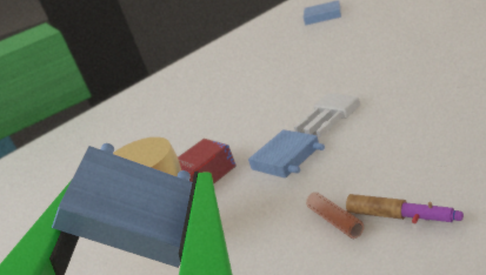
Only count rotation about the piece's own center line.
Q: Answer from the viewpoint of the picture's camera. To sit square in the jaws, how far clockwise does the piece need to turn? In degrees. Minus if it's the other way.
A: -28

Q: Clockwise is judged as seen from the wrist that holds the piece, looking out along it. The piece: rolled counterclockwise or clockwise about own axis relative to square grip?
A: clockwise

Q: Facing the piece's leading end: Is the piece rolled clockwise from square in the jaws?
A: no

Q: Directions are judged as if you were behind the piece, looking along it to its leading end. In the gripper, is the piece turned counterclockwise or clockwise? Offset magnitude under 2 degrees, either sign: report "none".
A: clockwise

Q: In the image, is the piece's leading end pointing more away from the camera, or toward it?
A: away
